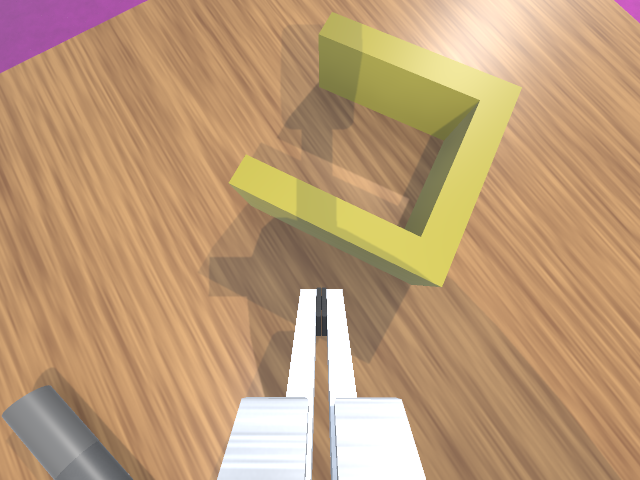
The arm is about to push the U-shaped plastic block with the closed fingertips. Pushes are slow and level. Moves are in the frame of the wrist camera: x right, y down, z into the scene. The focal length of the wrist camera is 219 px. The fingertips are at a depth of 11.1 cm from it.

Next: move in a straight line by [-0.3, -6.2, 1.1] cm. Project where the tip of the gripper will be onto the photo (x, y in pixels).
[316, 180]

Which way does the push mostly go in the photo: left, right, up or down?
up

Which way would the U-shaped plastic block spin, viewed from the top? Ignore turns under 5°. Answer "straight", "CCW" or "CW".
CW

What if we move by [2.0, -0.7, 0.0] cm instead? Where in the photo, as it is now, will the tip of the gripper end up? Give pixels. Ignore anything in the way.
[361, 282]
